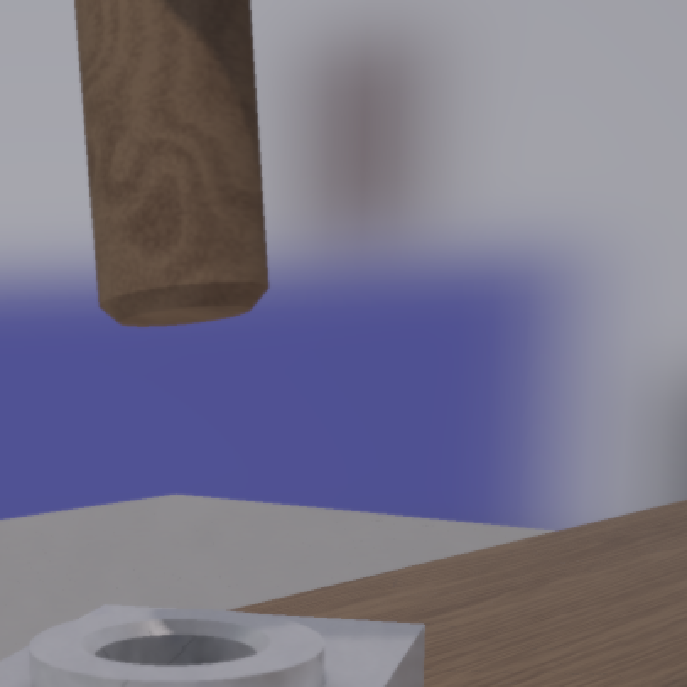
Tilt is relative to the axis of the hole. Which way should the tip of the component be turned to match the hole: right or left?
Left

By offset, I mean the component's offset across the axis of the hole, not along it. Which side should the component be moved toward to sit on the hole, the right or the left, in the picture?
left

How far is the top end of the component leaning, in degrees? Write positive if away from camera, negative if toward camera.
+6°

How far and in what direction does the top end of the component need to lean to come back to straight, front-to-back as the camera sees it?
6° toward the camera

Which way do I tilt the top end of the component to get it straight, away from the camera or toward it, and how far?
Toward the camera, 6 degrees
